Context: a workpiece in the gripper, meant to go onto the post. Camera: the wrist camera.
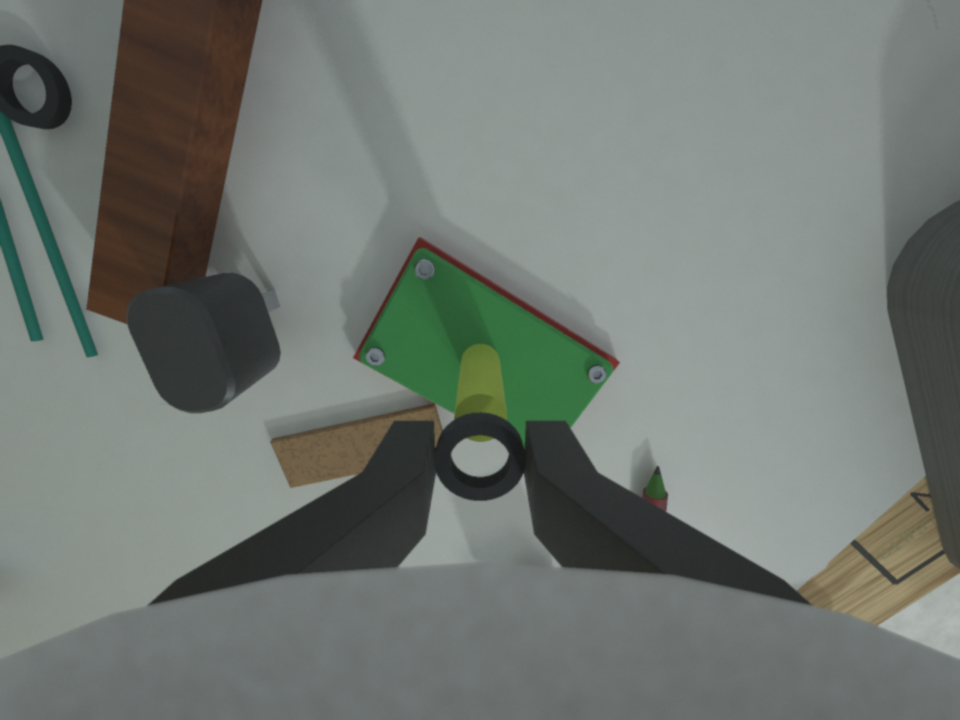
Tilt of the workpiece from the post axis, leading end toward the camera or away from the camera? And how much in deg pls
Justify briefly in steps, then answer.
If it were straight, the workpiece would be seen about 30° from end-on
It's seen about 30° from end-on
Its rear end leans 30 - 30 = 0°
Final answer: 0°
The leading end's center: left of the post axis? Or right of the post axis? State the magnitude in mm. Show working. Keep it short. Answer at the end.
Leading end at (479, 451), post at (480, 418)
Gap along the axis ≈ 7.3 mm
Pushed straight on, it lands at (479, 437)
Its miss has a component of 0.8 px left
Scale that way ≈ 3.87 px/mm
Offset = 0.8 / 3.87 = 0.2 mm
Final answer: Left, 0.2 mm
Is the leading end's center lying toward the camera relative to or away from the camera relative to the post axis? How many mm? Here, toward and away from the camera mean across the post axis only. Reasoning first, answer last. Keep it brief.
Leading end at (479, 451), post at (480, 418)
Gap along the axis ≈ 7.3 mm
Pushed straight on, it lands at (479, 437)
Its miss has a component of 18.6 px away from the camera
Scale that way ≈ 3.48 px/mm
Offset = 18.6 / 3.48 = 5.3 mm
Final answer: Away, 5.3 mm
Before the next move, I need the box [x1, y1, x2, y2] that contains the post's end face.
[454, 394, 507, 441]
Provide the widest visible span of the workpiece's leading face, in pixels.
88 px
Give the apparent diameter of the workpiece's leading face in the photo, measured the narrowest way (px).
77 px
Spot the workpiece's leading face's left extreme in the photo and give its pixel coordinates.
(436, 451)
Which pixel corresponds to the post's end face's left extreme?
(454, 418)
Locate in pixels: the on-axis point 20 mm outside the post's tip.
(480, 460)
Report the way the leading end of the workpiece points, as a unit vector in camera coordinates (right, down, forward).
[0.00, -0.32, 0.95]
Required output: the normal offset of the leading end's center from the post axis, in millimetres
5.4 mm
